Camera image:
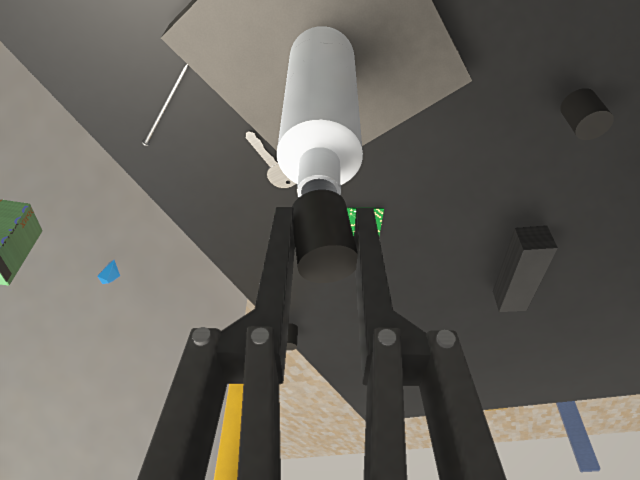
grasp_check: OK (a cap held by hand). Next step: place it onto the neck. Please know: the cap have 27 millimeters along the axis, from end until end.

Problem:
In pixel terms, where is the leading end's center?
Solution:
[318, 209]
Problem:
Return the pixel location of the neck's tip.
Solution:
[319, 192]
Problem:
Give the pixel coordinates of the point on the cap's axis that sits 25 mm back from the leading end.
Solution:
[328, 261]
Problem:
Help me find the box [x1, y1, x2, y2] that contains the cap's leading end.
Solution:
[290, 189, 345, 228]
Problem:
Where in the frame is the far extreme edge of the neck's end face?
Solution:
[318, 208]
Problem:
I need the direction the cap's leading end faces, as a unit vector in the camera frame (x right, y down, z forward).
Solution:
[-0.13, -0.76, 0.63]
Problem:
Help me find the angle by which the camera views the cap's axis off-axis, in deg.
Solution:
45.9 degrees
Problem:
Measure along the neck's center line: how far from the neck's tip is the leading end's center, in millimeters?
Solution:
9.6 mm
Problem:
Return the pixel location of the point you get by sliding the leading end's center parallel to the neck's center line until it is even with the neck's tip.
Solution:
[319, 192]
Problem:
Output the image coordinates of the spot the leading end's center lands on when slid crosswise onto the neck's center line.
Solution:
[318, 209]
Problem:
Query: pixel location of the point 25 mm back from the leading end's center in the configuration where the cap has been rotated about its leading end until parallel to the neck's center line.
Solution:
[317, 261]
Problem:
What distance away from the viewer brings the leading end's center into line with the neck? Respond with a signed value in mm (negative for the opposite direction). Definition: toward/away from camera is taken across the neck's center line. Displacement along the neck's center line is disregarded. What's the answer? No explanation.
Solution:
0.0
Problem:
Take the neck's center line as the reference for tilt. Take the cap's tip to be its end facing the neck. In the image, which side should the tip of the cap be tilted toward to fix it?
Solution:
Right
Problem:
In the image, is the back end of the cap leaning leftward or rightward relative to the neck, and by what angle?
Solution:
Rightward, 8.4°
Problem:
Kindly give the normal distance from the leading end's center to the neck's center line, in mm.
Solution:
0.0 mm
